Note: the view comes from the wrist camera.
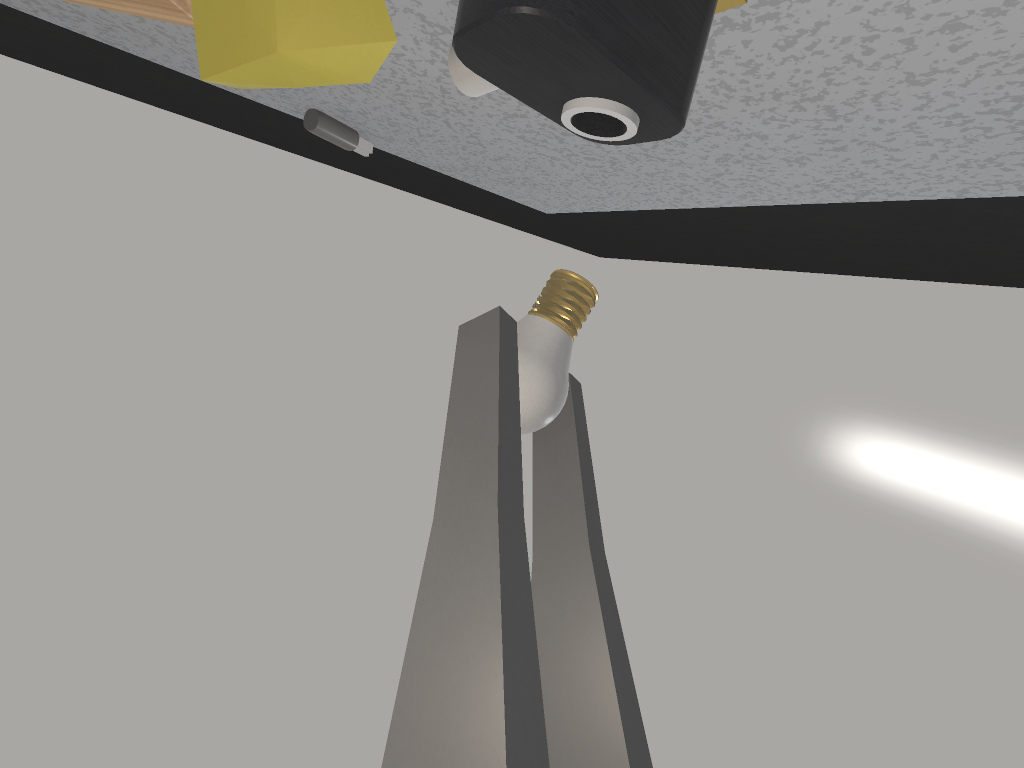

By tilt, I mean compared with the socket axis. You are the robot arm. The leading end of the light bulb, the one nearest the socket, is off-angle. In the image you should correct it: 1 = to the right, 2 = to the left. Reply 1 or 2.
2
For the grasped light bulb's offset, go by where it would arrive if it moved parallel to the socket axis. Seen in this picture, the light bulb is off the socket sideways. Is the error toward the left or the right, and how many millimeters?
Toward the right, 4 mm
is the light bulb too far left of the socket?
no
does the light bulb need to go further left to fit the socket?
yes
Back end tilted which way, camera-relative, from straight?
Toward the camera.
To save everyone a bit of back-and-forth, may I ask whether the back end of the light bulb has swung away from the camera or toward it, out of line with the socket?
Toward
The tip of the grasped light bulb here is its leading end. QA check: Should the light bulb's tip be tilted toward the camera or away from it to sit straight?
The tip should be tilted 20° toward the camera.
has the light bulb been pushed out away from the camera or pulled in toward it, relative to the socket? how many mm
pulled in toward the camera, 9 mm
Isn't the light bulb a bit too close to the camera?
Yes
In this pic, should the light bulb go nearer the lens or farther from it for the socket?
Farther
